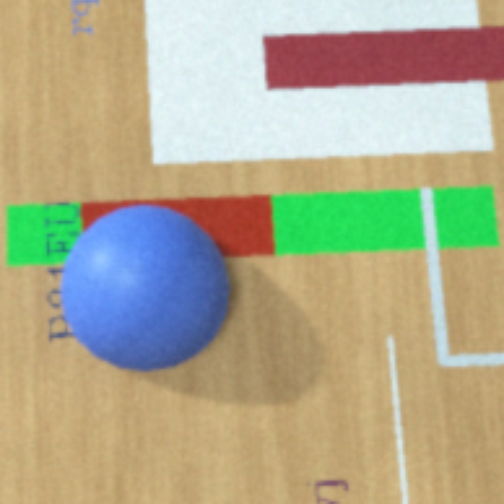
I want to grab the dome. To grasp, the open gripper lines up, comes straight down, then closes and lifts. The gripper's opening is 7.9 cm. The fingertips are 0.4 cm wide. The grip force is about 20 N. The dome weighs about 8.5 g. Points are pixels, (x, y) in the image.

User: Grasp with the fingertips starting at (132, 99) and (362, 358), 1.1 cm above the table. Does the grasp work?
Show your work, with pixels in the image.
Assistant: Way in: clear.
Between the pads: nothing. They close 0.6 cm to the side of it.
Answer: No.
